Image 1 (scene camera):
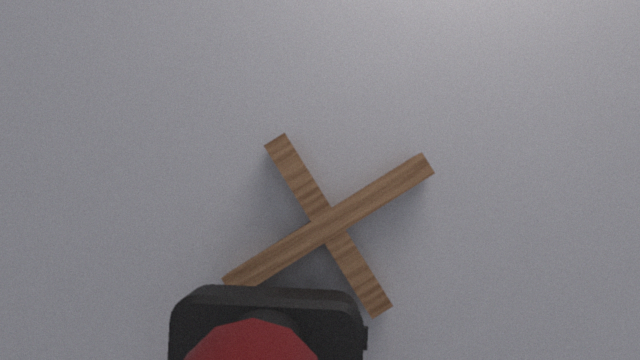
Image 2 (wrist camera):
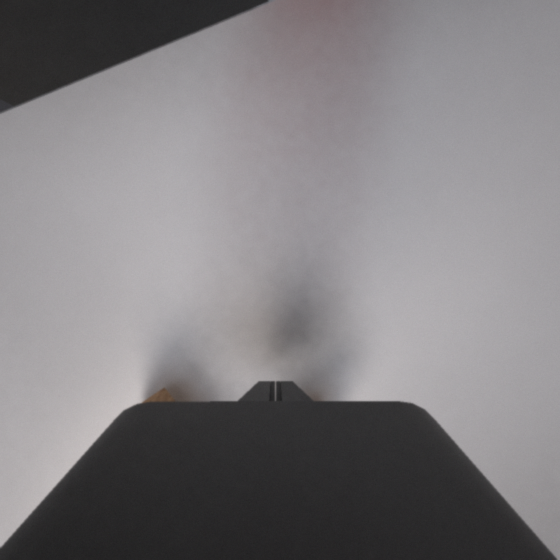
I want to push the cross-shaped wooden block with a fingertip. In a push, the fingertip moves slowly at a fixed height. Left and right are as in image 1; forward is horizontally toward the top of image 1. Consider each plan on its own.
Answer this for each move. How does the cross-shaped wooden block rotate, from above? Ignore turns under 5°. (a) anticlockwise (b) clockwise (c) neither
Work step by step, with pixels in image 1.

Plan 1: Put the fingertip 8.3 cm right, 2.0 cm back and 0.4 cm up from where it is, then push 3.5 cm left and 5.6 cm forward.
Center of mass: (327, 224)
Path: (406, 354) to (351, 265)
Looking along the push, its line passes 0.1 cm left of the center of mass.
That leaves almost no lever to turn it.
Answer: c

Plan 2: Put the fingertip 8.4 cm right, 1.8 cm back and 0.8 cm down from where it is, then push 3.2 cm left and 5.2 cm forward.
Center of mass: (327, 224)
Path: (406, 345) to (357, 266)
Looking along the push, its line passes 0.2 cm right of the center of mass.
That leaves almost no lever to turn it.
Answer: c

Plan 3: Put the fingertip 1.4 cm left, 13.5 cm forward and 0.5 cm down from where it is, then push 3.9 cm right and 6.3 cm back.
Center of mass: (327, 224)
Path: (255, 110) to (316, 206)
The line of the push goes through the center of mass.
That leaves almost no lever to turn it.
Answer: c

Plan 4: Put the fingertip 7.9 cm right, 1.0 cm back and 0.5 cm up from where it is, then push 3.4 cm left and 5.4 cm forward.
Center of mass: (327, 224)
Path: (401, 337) to (347, 250)
Looking along the push, its line passes 0.2 cm right of the center of mass.
That leaves almost no lever to turn it.
Answer: c

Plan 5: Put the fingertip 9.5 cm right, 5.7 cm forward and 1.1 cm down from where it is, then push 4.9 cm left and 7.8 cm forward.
Center of mass: (327, 224)
Path: (421, 231) to (347, 112)
Looking along the push, its line passes 5.0 cm right of the center of mass.
Pushing on the right turns it counterclockwise.
Answer: a

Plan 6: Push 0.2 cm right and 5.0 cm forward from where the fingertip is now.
Center of mass: (327, 224)
Path: (276, 320) to (280, 242)
Looking along the push, its line passes 3.0 cm left of the center of mass.
Pushing on the left turns it clockwise.
Answer: b

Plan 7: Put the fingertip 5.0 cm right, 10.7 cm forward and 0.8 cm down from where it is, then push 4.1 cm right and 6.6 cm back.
Center of mass: (327, 224)
Path: (353, 153) to (416, 254)
Looking along the push, its line passes 3.9 cm left of the center of mass.
Pushing on the left turns it clockwise.
Answer: b

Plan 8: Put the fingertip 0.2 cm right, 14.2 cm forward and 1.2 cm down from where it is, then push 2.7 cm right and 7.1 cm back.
Center of mass: (327, 224)
Path: (281, 101) to (321, 208)
The line of the push goes through the center of mass.
The fingertip meets that side 78° from head-on, so it slides along it, and the force ends up right of the center of mass.
That turns it counterclockwise.
Answer: a
